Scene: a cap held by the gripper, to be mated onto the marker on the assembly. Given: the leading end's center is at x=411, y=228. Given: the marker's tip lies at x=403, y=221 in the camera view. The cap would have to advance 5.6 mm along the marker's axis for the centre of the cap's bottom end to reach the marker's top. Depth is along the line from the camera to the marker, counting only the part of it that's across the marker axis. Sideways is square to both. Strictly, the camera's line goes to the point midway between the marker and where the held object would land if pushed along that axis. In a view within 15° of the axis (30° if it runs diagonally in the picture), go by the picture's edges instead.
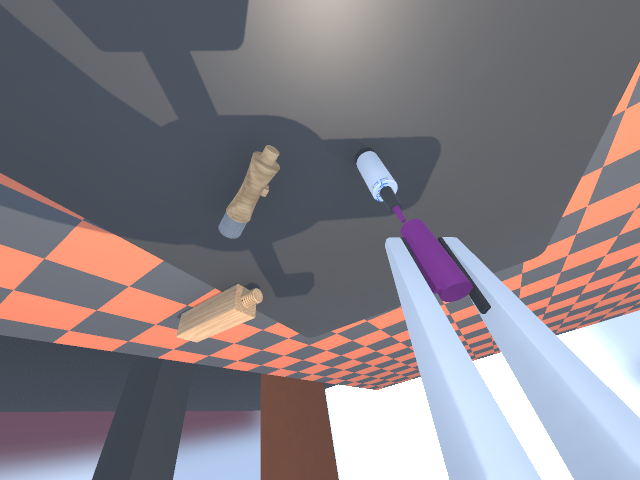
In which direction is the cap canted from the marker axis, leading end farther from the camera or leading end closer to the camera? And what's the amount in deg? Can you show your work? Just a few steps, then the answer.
Leading end at x=411, y=228
30 mm back along its center line: x=445, y=275
If it were straight, that would be at x=445, y=281
The difference has a component of 4.1 px closer to the camera
At about 1.11 px/mm, that's 4.1 / 1.11 = 3.7 mm
Its rear end leans asin(3.7 / 30) = 7° that way, so its leading end points farther from the camera
So: Farther, 7 degrees
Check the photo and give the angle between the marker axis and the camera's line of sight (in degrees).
51 degrees
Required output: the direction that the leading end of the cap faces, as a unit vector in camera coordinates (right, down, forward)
[-0.12, -0.64, 0.76]
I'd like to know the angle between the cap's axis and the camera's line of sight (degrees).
47 degrees
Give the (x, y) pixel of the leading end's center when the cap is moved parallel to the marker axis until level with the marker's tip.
x=407, y=220
